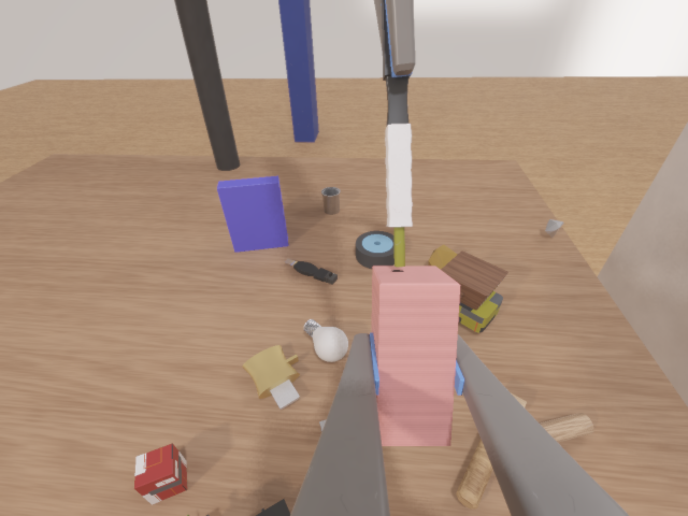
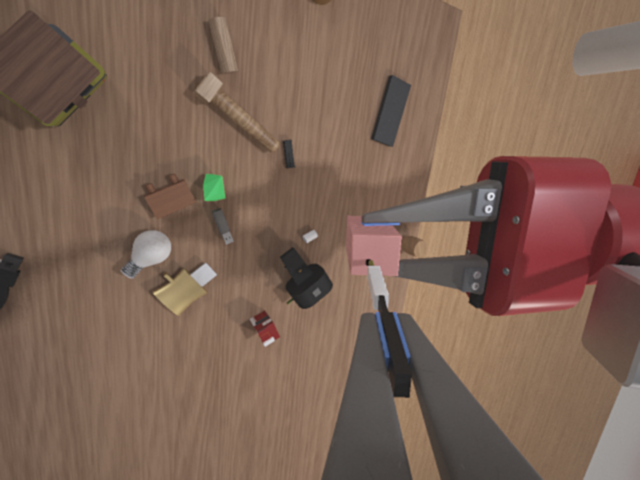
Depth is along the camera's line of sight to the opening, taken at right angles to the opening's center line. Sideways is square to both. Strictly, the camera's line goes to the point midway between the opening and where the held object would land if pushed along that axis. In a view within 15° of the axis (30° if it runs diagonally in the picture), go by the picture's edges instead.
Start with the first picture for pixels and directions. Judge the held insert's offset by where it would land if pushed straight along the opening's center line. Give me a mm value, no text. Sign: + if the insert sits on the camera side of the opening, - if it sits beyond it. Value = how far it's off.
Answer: 1.1
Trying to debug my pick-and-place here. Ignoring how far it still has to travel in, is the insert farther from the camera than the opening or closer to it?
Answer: Closer
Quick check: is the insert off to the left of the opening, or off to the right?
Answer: It's off to the right.
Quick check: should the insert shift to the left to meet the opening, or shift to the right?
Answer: It should shift to the left.
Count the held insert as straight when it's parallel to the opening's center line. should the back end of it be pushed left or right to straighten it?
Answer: right
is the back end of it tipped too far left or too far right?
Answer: left
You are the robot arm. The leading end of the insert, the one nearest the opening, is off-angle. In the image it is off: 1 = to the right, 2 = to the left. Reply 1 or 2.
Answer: 1
